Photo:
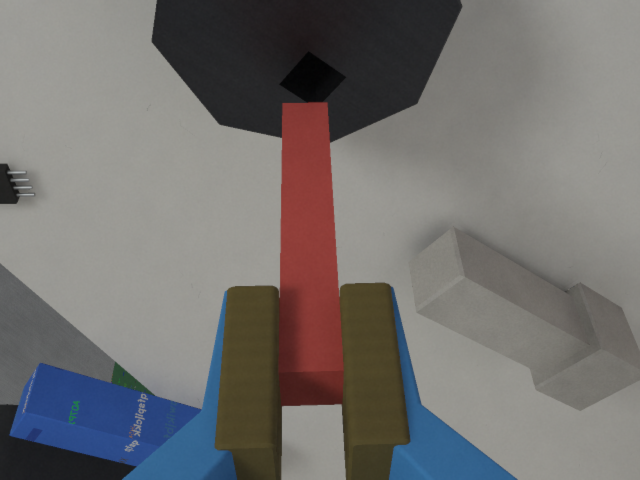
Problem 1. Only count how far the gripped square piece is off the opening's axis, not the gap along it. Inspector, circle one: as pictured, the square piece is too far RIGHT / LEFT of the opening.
Left

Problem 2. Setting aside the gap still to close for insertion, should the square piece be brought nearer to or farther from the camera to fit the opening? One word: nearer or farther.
nearer

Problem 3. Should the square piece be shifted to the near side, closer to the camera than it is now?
Yes
